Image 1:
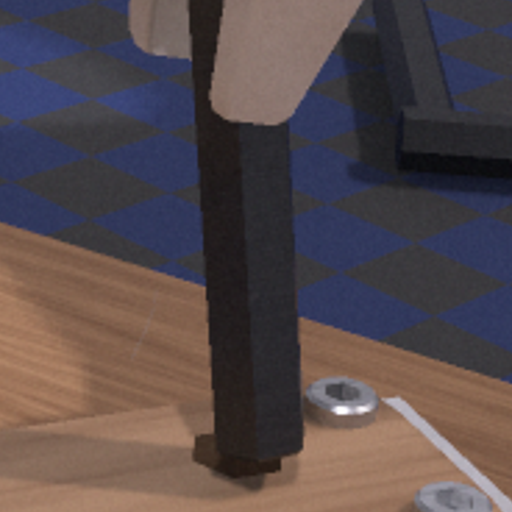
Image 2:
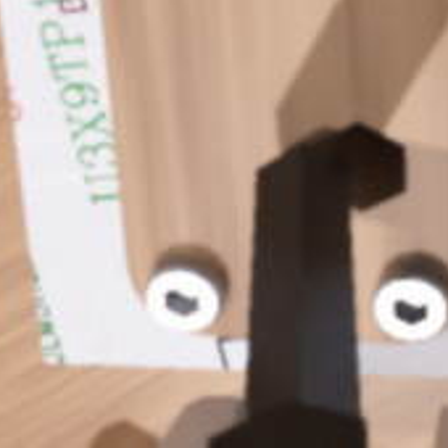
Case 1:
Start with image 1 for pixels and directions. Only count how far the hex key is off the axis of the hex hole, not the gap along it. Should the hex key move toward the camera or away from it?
away

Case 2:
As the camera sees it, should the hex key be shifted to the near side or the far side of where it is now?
the far side

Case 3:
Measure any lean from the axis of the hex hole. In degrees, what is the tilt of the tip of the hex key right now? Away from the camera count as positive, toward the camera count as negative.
-9°

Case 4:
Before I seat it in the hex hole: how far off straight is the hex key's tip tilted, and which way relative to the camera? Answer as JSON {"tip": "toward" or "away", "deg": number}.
{"tip": "toward", "deg": 9}

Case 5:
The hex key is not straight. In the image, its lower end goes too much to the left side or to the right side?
right

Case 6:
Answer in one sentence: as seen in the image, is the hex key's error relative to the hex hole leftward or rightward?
Its error is rightward.

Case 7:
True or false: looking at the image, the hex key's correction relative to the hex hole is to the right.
False

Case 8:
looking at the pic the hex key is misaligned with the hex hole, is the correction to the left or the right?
to the left
